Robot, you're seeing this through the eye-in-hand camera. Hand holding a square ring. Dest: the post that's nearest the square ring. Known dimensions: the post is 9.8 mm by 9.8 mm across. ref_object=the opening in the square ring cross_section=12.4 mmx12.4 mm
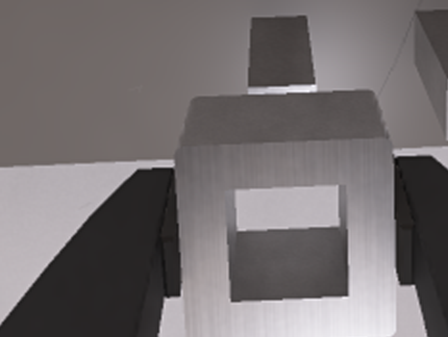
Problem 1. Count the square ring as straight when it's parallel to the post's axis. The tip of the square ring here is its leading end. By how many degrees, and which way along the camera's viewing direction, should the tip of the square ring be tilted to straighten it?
6° toward the camera
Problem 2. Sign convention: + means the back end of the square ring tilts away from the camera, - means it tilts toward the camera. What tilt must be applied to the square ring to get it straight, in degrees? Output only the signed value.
+6
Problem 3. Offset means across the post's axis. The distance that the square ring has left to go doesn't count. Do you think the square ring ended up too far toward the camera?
Yes
